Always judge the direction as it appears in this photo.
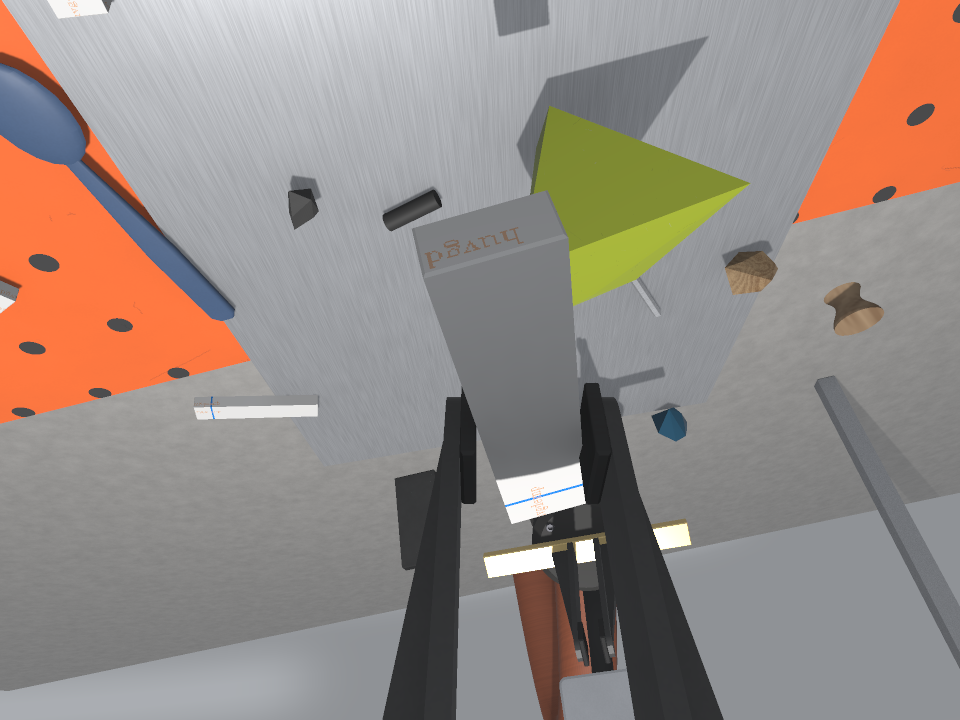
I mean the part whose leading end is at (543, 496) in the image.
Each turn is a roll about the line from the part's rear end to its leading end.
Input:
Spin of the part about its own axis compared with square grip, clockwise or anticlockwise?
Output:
anticlockwise
